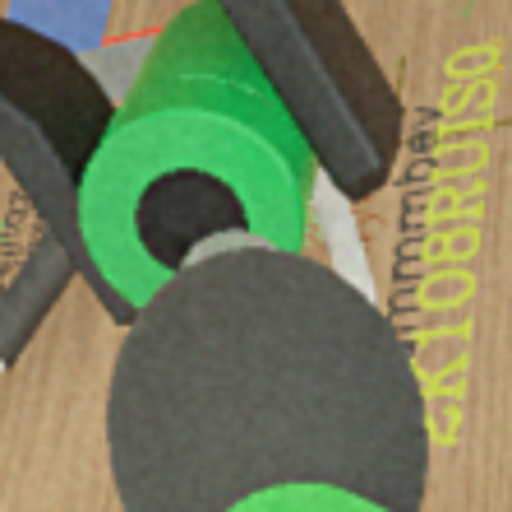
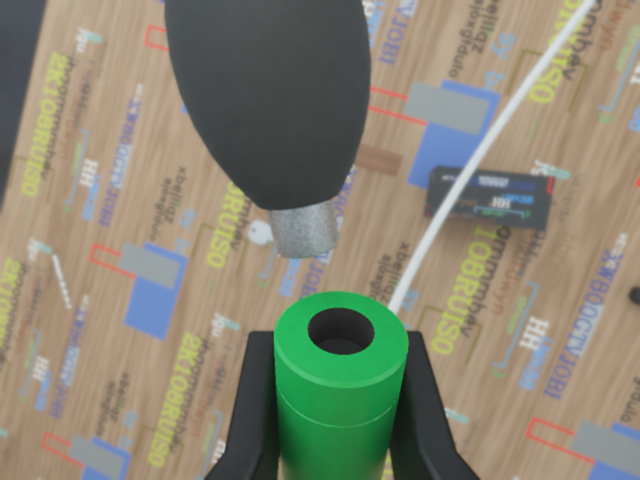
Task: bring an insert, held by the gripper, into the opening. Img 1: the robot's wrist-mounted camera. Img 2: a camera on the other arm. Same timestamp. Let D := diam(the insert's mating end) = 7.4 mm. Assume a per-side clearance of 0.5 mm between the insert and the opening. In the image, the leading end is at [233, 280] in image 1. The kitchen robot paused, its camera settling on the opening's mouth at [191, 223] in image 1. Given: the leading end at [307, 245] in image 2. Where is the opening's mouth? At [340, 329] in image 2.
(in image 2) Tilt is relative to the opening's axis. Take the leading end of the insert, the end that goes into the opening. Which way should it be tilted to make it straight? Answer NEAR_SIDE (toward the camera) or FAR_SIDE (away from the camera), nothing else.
FAR_SIDE
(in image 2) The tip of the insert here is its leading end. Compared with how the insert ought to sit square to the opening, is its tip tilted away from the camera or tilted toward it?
Toward it
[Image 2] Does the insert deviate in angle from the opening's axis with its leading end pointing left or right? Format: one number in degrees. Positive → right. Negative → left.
11
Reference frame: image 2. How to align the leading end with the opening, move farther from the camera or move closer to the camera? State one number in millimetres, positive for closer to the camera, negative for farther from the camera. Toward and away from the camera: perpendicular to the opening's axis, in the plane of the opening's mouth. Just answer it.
1.6
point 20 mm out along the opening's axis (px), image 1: [143, 356]
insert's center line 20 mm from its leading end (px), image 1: [268, 440]
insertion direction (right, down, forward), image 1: [0.10, -0.58, 0.81]
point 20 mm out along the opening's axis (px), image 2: [351, 172]
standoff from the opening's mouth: 10.8 mm
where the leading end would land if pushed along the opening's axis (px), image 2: [307, 318]
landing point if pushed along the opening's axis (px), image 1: [252, 213]
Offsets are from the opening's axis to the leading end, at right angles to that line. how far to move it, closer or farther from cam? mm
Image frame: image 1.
farther, 2.3 mm
